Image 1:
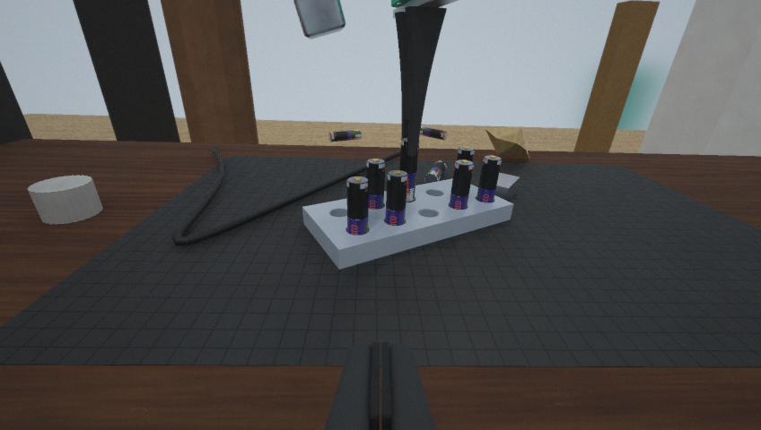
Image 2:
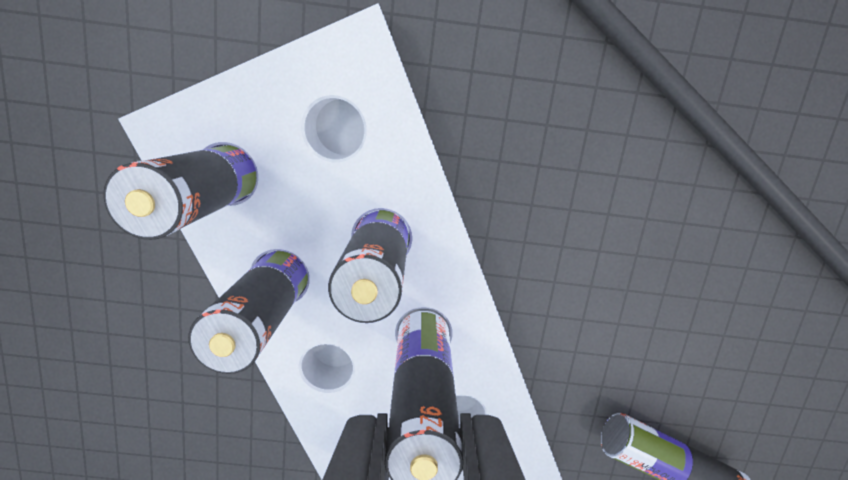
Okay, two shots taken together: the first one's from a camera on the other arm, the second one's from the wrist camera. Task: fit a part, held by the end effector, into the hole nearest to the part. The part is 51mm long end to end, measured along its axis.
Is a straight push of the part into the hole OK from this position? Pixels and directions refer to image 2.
Yes. It's lined up and straight, so slide it straight in.
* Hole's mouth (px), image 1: [406, 198]
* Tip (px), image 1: [406, 198]
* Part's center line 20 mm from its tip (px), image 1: [407, 175]
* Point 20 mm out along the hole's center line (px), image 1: [407, 176]
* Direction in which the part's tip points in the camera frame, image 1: [-0.03, 0.90, 0.44]
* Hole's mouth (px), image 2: [423, 333]
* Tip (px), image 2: [423, 333]
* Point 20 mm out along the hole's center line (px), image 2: [423, 372]
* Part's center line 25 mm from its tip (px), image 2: [423, 384]
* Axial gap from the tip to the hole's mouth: 0.2 mm
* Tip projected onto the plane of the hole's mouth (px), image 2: [423, 332]
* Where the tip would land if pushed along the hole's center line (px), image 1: [406, 198]
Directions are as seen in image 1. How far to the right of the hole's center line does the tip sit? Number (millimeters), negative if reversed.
-0.2
